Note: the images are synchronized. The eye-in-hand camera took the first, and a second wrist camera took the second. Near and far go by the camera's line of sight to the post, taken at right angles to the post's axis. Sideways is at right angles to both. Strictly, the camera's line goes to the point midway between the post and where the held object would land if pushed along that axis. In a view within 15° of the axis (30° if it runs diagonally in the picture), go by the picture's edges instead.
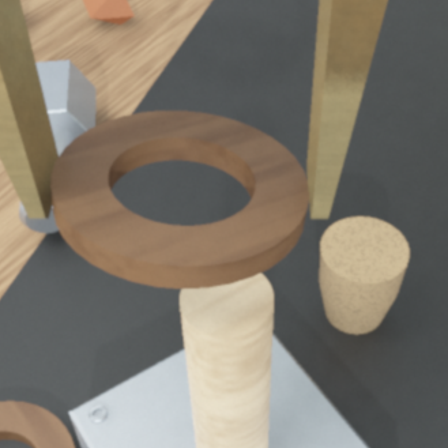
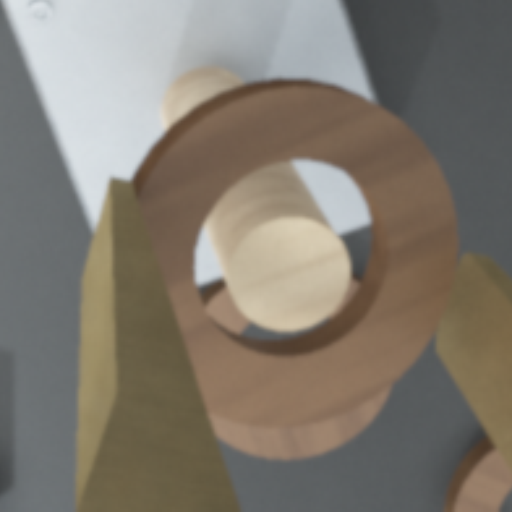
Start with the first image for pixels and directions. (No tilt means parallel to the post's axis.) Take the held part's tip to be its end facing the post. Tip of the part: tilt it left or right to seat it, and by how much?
Right by 6.6°
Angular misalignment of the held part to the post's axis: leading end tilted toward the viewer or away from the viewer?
toward
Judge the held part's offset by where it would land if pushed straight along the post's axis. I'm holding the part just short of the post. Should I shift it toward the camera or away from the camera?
I should shift it toward the camera.
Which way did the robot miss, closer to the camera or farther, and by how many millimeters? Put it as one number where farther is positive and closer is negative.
+10.1 mm
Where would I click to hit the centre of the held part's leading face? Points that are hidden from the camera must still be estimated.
(181, 201)
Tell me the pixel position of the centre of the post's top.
(226, 298)
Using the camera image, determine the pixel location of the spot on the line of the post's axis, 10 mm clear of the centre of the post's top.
(225, 260)
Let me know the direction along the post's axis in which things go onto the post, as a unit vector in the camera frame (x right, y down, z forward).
[0.00, 0.67, 0.74]
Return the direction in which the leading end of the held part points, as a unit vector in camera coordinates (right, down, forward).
[-0.10, 0.76, 0.65]
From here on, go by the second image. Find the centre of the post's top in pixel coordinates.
(289, 274)
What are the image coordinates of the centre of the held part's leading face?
(278, 245)
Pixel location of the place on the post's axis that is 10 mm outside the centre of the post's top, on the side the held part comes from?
(308, 312)
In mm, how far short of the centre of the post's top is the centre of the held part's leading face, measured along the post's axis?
13.8 mm
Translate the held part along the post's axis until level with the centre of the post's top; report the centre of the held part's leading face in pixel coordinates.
(254, 197)
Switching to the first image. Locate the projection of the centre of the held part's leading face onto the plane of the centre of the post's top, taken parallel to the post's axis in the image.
(186, 256)
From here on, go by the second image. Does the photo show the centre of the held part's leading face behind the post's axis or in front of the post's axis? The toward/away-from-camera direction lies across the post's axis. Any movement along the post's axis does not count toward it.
in front
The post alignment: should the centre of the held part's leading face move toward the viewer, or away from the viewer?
away
